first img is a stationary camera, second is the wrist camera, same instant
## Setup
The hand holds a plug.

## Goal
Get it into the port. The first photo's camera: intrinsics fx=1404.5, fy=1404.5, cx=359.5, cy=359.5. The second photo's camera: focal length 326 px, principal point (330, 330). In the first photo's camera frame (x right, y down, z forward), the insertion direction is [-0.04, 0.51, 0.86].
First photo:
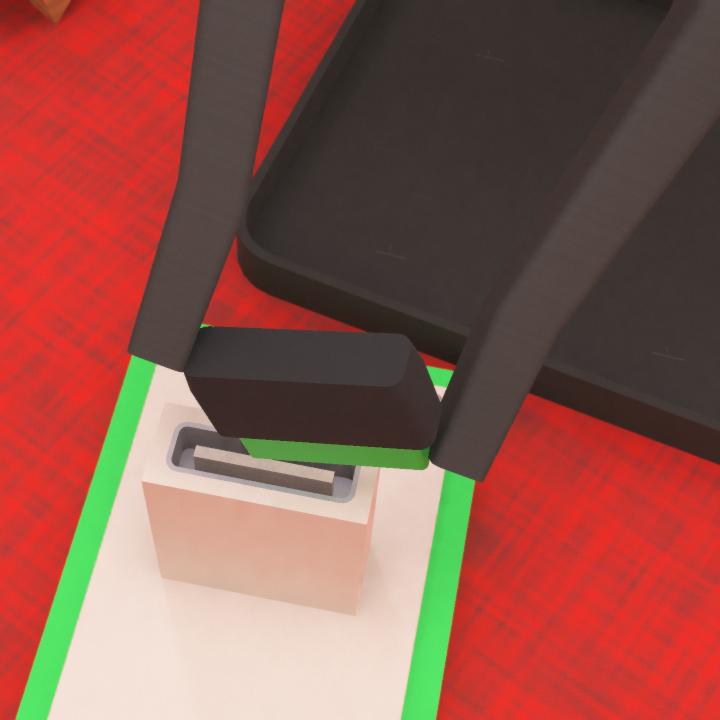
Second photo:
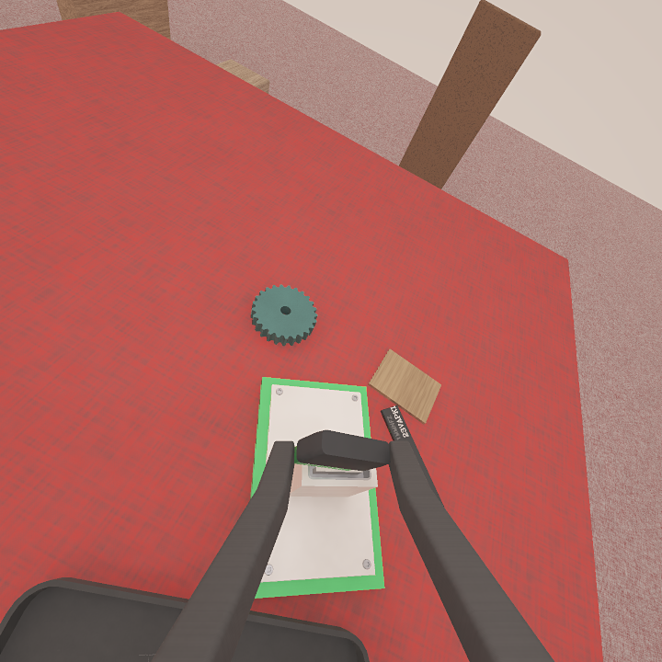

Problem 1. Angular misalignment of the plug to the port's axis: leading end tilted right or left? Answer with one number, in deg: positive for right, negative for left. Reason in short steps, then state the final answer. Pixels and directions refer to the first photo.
Leading end at (341, 445)
20 mm back along its center line: (309, 384)
If it were straight, that would be at (345, 389)
The difference has a component of 36.2 px left
At about 6.13 px/mm, that's 36.2 / 6.13 = 5.9 mm
Its tail end leans asin(5.9 / 20) = 17° that way, so its leading end points right
So: 17
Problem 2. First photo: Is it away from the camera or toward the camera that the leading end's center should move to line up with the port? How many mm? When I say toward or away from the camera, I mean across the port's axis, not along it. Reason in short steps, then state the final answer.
The first photo: leading end at (341, 445), port at (263, 462)
The second photo: leading end at (322, 459), port at (340, 469)
Let g be the gap along the axis, d the offset away from the first photo's camera, and s the offset to the right in the first photo
s ≈ 13.9 mm
In the first photo it looks 2.4 mm out along the axis: 0.44 g + 0.89 d - 0.05 s = 2.4
In the second photo it looks -5.6 mm out along the axis: 0.36 g - 0.27 d - 0.89 s = -5.6
Solving: g = 15.6 mm, d = -4.2 mm
So: away, 4.2 mm
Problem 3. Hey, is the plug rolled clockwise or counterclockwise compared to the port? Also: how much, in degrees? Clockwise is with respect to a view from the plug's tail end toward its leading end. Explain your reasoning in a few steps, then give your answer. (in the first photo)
Across its leading end, its midline runs from (254, 439) to (432, 451)
Matched to the port, that would run from (254, 441) to (432, 449)
So it's rolled about 2° clockwise
So: clockwise, 2 degrees
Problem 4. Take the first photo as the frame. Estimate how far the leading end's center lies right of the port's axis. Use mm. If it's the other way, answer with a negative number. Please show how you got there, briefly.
Leading end at (341, 445), port at (263, 462)
Gap along the axis ≈ 15.8 mm
Pushed straight in, it lands at (338, 484)
Its miss has a component of 75.2 px right
Scale that way ≈ 5.41 px/mm
Offset = 75.2 / 5.41 = 13.9 mm
So: 13.9
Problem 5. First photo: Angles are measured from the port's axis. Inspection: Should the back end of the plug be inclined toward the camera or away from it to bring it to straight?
The back end should be inclined 4° toward the camera.
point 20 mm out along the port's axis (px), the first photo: (262, 410)
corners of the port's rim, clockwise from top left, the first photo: (181, 425), (357, 458), (348, 499), (169, 465)
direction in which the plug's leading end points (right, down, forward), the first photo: [0.25, 0.55, 0.80]
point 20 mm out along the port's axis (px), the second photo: (353, 461)
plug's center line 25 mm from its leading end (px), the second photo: (353, 449)
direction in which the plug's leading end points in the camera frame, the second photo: [-0.57, 0.45, 0.69]
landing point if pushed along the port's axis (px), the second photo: (314, 465)
